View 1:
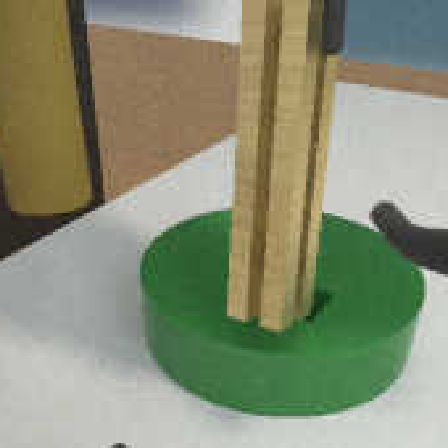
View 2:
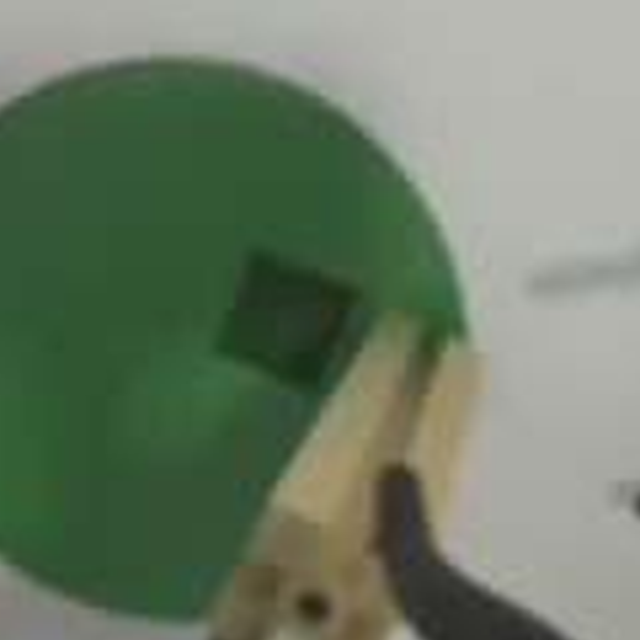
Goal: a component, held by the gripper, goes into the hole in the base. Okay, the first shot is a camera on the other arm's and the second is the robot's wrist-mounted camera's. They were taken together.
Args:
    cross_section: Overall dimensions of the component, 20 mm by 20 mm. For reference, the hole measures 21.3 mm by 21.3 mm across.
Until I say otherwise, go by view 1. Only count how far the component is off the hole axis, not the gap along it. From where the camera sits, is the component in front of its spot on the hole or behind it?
in front
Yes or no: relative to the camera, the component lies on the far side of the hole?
No
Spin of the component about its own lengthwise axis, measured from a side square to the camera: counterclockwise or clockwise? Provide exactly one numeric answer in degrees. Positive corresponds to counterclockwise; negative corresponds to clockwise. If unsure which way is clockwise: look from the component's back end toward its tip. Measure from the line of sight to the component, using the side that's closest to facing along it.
-29
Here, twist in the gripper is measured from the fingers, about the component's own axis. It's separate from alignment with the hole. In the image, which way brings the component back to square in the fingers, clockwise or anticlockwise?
clockwise
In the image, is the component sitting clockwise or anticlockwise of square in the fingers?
anticlockwise
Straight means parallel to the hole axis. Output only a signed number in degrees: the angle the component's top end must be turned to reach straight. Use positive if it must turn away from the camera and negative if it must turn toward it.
-13
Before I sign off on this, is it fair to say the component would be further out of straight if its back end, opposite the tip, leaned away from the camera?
Yes
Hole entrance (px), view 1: [297, 294]
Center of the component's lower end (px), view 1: [269, 314]
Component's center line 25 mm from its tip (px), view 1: [275, 240]
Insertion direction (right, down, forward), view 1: [-0.04, 0.82, 0.57]
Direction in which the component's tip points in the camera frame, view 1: [-0.06, 0.93, 0.36]
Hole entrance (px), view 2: [284, 326]
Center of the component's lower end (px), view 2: [413, 375]
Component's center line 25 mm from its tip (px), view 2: [394, 418]
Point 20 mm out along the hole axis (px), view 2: [285, 354]
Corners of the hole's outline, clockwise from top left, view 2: [253, 253], [358, 297], [314, 396], [212, 356]
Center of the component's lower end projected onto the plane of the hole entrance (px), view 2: [409, 365]
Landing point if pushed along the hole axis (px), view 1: [267, 330]
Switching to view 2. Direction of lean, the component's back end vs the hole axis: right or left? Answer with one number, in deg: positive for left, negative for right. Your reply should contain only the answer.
+13
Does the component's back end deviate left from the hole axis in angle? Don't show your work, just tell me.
Yes
